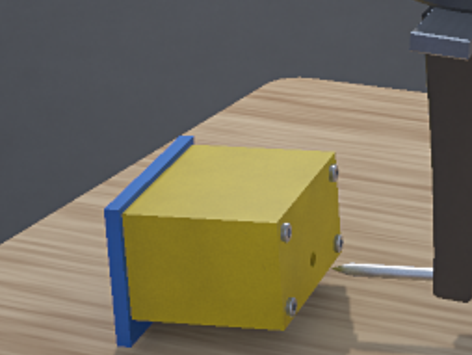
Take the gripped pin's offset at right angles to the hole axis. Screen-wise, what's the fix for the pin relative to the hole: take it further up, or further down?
Take it further up on the screen.
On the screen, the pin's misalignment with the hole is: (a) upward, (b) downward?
(b) downward
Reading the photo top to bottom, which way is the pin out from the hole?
Toward the bottom
